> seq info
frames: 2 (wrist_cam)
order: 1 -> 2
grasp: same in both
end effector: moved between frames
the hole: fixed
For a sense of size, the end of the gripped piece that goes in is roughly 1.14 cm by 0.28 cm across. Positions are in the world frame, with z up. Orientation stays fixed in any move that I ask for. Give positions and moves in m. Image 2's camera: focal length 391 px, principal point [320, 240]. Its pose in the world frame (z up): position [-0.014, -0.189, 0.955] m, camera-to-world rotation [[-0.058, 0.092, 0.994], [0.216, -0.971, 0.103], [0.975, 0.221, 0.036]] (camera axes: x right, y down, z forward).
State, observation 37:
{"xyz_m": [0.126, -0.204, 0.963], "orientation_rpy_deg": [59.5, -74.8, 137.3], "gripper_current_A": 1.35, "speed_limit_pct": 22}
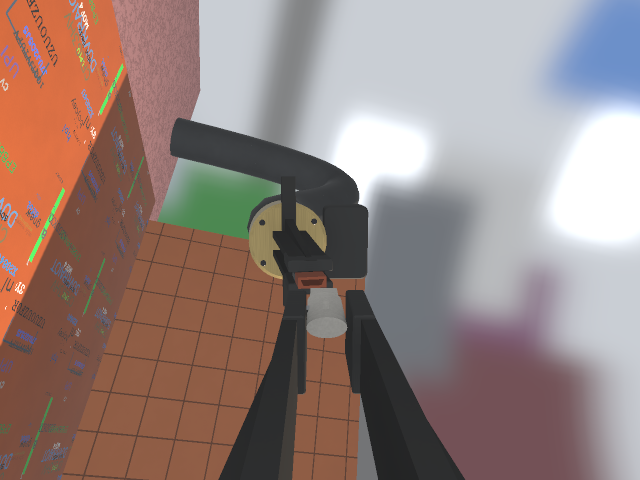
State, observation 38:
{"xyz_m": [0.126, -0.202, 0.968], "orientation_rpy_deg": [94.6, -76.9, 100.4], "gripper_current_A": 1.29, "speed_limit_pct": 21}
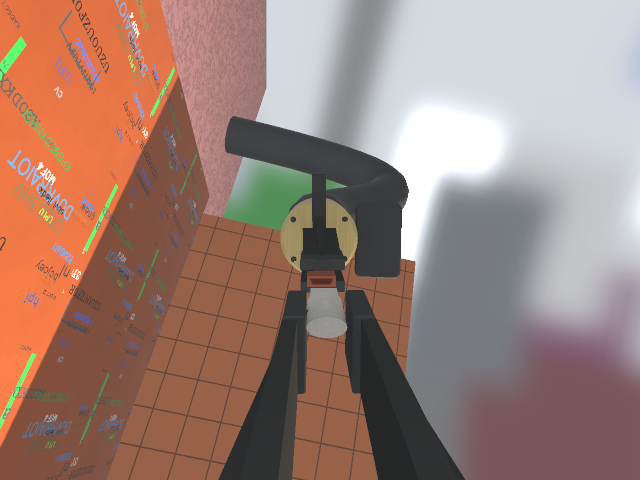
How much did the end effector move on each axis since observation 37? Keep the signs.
[0.000, 0.002, 0.005]
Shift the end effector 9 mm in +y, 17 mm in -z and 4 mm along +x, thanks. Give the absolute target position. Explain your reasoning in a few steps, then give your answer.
Now at [0.126, -0.202, 0.968]
Move by [0.004, 0.009, -0.017]
x: 0.126 + 0.004 = 0.130
y: -0.202 + 0.009 = -0.193
z: 0.968 - 0.017 = 0.951
Answer: [0.130, -0.193, 0.951]
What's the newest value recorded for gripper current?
1.29 A
